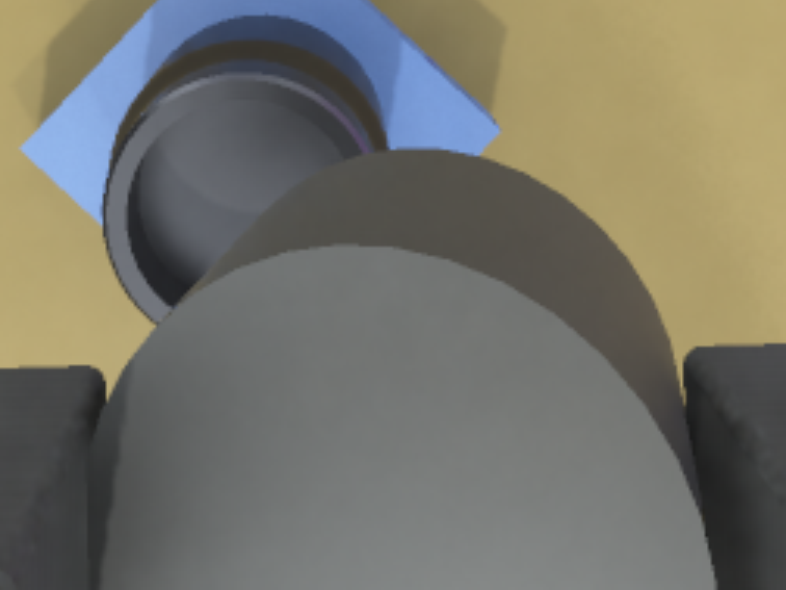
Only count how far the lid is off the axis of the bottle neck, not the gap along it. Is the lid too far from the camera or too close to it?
Too close to the camera, by 1.5 mm.
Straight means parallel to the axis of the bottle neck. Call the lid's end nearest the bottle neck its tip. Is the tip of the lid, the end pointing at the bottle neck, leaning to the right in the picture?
Yes
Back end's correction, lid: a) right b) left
a
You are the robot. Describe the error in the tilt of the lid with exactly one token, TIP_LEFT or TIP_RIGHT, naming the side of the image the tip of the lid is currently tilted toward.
TIP_RIGHT
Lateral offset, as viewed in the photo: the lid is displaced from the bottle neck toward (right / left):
Right
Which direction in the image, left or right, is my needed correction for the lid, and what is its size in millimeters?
Left, 22.6 mm
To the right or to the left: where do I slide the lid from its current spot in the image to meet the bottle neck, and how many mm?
To the left, 22.6 mm
